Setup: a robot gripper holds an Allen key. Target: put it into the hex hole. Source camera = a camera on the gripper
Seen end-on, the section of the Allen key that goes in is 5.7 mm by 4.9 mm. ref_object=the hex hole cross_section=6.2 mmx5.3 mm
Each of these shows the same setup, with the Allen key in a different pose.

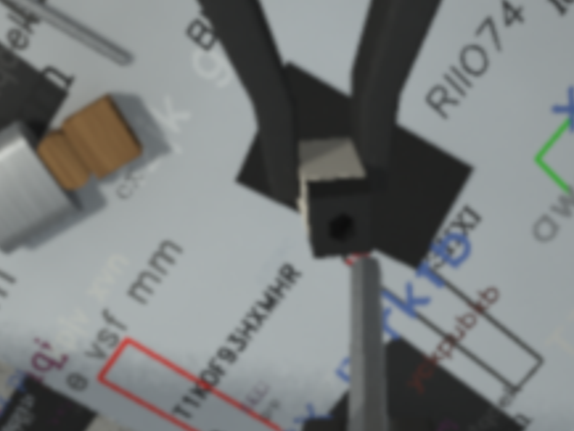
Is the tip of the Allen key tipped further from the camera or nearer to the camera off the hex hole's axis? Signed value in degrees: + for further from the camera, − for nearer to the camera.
3
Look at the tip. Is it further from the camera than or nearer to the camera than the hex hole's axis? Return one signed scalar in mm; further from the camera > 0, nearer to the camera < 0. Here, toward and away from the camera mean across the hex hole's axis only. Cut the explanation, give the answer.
2

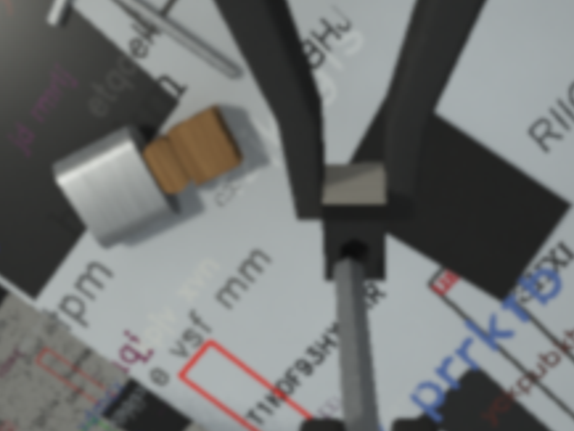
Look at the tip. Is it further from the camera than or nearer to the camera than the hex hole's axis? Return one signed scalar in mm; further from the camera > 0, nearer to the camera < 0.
0

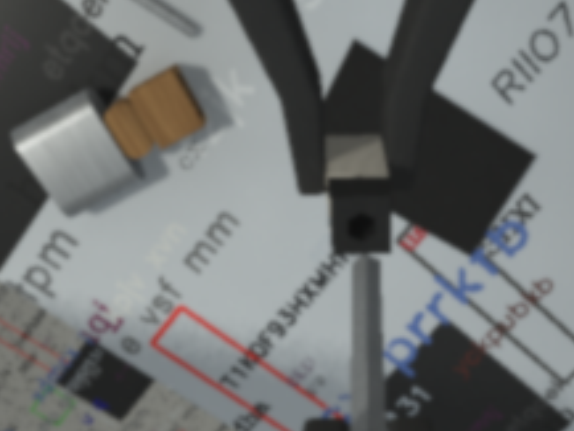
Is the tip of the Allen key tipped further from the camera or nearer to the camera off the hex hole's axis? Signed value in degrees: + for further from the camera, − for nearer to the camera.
3
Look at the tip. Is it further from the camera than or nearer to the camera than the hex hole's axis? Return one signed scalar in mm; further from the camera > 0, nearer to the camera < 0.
0

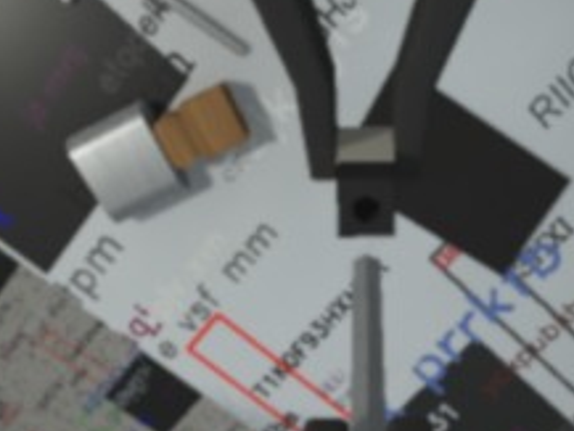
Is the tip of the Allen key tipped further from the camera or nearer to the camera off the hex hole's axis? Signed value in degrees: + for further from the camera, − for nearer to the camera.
0
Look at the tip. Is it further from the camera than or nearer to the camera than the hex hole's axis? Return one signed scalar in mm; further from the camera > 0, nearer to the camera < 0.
0

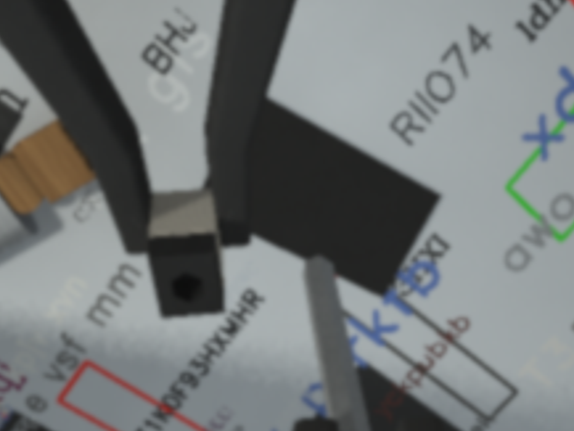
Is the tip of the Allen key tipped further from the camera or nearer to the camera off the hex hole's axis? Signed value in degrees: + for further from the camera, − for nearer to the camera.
0
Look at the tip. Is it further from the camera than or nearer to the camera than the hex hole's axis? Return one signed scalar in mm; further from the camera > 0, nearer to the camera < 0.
-3

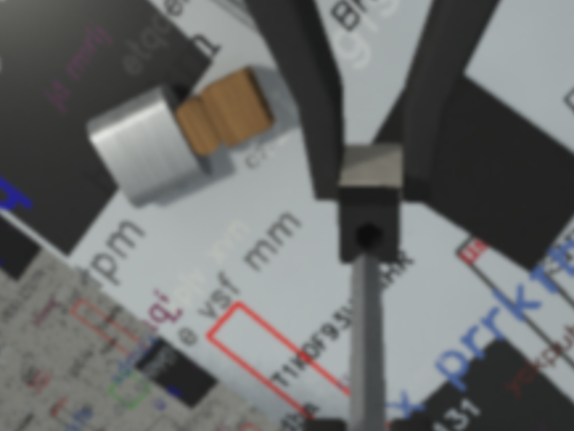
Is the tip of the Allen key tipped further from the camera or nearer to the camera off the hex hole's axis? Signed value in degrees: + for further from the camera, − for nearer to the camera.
2
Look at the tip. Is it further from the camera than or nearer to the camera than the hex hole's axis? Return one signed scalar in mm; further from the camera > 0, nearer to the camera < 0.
0

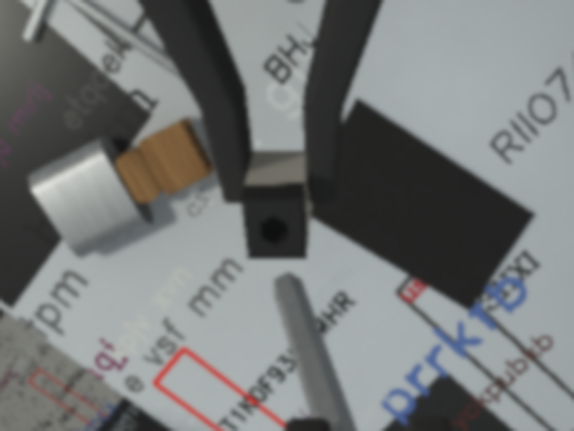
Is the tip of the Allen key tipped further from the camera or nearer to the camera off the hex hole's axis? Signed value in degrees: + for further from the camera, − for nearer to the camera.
4
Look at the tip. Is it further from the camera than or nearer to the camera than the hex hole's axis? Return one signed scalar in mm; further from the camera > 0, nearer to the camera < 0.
1

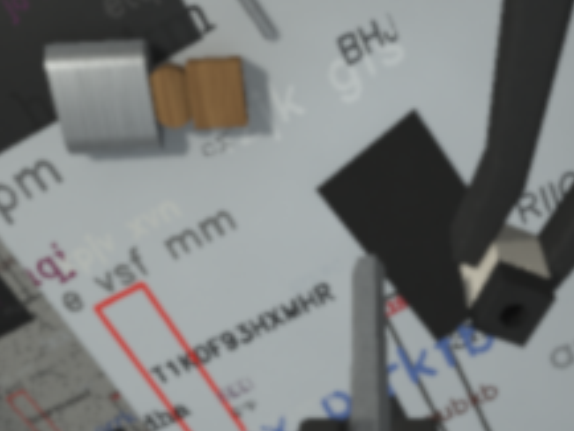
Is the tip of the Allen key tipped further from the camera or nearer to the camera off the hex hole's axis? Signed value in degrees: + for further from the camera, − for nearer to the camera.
0
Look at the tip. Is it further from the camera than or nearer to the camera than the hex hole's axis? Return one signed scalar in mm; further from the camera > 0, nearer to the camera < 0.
-17
